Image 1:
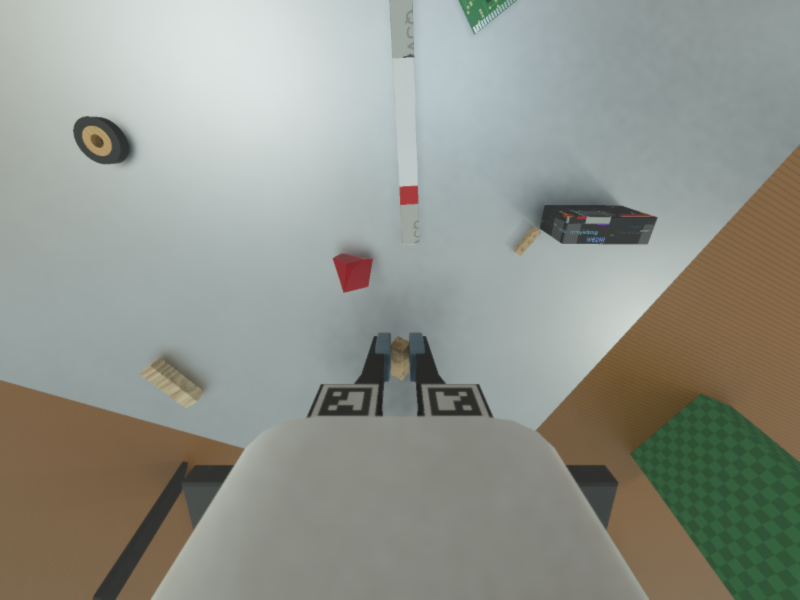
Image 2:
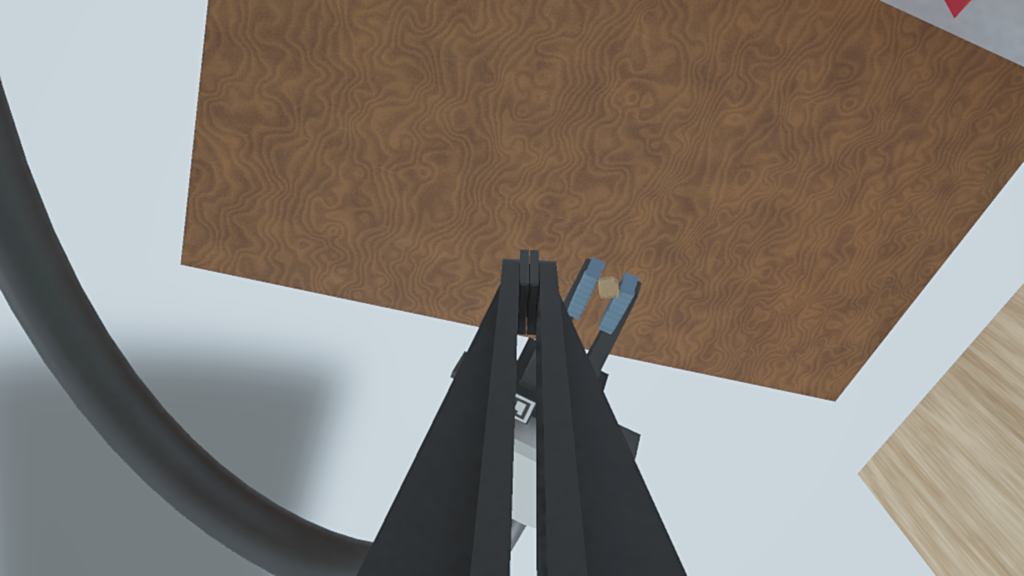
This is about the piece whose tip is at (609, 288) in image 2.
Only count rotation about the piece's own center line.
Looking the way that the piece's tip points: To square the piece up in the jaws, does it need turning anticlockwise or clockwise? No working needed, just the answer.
anticlockwise
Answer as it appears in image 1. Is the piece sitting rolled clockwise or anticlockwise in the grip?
clockwise
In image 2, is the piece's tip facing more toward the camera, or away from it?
toward
